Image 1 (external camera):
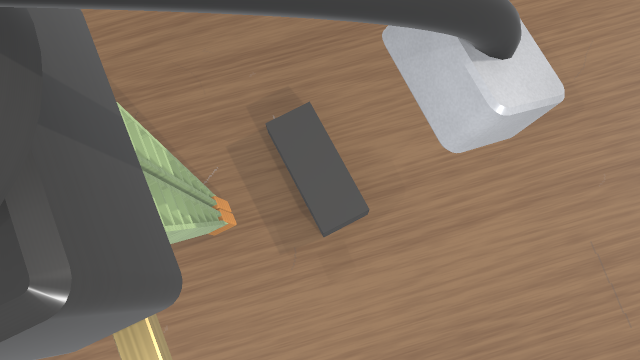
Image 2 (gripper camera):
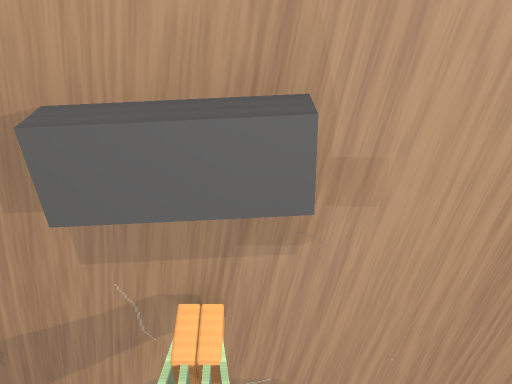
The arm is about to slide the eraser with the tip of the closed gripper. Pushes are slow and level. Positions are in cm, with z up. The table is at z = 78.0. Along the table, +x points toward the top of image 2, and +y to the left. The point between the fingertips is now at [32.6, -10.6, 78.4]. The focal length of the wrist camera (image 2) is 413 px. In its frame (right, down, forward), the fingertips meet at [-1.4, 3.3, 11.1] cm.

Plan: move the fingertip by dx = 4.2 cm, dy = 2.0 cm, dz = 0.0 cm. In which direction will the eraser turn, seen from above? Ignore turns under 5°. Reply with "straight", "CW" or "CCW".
CW
